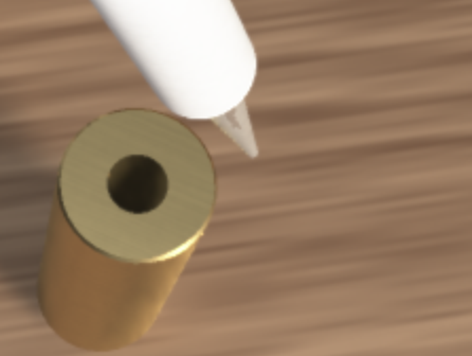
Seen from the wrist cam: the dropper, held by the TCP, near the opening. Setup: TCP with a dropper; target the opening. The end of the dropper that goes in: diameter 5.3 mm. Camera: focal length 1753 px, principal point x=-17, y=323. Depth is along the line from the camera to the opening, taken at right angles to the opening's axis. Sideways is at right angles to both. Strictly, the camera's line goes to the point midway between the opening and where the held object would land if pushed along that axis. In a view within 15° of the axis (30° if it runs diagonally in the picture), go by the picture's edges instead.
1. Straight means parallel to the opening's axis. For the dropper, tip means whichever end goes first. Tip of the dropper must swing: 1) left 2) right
1
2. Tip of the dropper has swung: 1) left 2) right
2
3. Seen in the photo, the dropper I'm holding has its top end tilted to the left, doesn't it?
Yes
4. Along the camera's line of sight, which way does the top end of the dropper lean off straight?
Toward the camera
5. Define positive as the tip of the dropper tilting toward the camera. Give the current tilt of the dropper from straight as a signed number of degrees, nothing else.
-8
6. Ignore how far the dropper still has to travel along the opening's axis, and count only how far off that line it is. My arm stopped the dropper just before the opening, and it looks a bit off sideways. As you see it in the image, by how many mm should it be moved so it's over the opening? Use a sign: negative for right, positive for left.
+9.8 mm
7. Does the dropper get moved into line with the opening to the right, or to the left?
left
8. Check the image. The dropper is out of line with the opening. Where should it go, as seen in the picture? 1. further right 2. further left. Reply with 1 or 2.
2
